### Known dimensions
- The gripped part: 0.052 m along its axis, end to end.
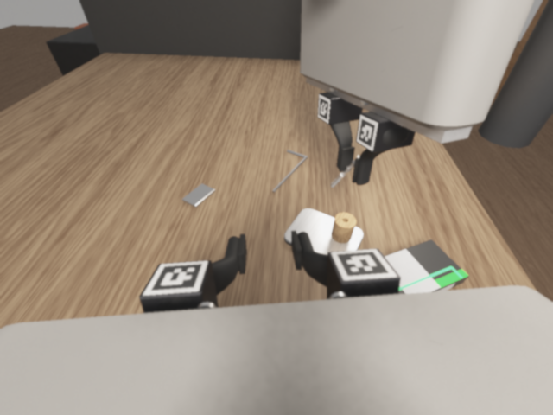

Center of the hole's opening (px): (345, 219)
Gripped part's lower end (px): (332, 185)
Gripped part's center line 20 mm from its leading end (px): (341, 176)
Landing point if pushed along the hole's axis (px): (328, 205)
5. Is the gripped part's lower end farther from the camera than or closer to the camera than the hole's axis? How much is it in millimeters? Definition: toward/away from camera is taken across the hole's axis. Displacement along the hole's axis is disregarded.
12.9 mm farther
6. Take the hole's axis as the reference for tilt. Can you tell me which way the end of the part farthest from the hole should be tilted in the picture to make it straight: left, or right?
Left
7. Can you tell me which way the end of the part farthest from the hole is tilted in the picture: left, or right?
Right
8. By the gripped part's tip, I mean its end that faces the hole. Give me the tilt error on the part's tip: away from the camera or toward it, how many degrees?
Away from the camera, 27°
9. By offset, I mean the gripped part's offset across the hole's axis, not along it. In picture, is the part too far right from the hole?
No
